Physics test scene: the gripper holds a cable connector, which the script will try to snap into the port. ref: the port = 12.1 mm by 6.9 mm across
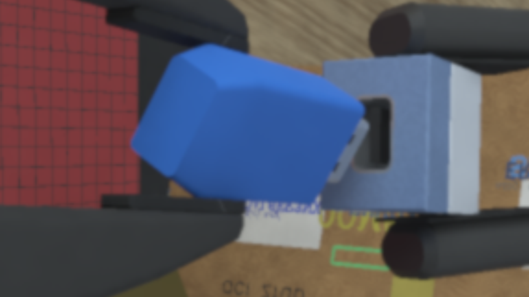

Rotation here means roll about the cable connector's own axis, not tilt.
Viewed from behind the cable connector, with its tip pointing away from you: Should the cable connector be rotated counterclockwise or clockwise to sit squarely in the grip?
Counterclockwise

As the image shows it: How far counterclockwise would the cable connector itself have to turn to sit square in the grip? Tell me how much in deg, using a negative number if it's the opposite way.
32

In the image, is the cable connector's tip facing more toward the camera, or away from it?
Away
